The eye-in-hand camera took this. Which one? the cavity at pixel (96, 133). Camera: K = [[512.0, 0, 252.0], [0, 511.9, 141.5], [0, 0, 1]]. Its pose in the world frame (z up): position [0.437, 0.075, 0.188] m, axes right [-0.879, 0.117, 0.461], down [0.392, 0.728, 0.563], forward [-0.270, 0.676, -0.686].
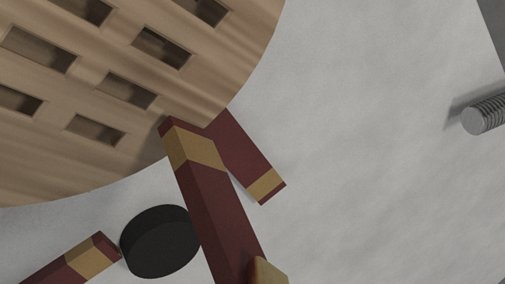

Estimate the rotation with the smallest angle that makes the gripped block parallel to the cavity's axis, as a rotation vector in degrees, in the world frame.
[5, -1, 0]
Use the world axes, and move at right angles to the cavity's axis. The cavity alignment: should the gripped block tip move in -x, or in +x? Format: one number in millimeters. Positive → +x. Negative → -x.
28.6
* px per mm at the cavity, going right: 3.0
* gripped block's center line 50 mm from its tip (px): (231,244)
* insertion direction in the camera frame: [-0.38, -0.66, 0.65]
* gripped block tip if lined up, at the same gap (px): (98,138)
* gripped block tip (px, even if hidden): (183,128)
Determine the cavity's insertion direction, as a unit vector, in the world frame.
[-0.10, -0.08, -0.99]
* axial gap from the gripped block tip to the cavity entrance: 2.8 mm
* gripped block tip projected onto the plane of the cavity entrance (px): (180,123)
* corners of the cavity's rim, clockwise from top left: (76,115), (127,135), (114,150), (64,131)
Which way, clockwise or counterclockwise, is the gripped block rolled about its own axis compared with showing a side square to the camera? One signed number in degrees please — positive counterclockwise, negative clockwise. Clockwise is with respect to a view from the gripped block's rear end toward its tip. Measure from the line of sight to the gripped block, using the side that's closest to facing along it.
33.9
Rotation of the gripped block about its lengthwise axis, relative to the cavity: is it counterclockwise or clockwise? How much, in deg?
0.0°
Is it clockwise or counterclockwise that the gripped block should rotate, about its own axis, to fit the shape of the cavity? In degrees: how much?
0.0°
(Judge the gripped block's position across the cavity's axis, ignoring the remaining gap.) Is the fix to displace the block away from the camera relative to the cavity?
No
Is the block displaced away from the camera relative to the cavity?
Yes
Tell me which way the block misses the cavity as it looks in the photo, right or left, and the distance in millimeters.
Right, 28.6 millimeters
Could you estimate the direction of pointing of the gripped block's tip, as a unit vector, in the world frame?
[-0.11, -0.17, -0.98]
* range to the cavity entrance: 18.3 cm
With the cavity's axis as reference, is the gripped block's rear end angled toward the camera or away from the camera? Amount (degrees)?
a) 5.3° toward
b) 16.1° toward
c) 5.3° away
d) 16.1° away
c
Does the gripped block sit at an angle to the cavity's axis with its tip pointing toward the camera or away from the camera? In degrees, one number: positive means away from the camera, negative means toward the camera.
-5.3
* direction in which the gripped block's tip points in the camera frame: [-0.37, -0.72, 0.58]
